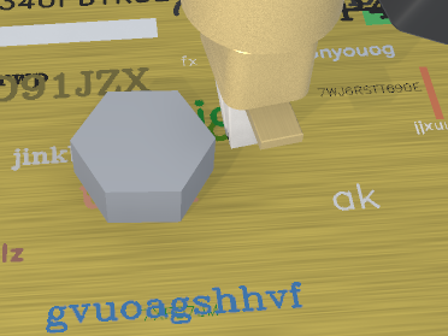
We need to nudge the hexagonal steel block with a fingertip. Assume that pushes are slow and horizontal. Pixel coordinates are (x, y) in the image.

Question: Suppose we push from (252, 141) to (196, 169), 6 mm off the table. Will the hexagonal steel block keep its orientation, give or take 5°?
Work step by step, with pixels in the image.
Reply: In the image, it goes mostly left.
The center of mass is at (143, 155). Projected to the push's height, it's at (143, 164).
The push's line passes below the center of mass.
Pushing left, below the center of mass, turns it clockwise.
Answer: No
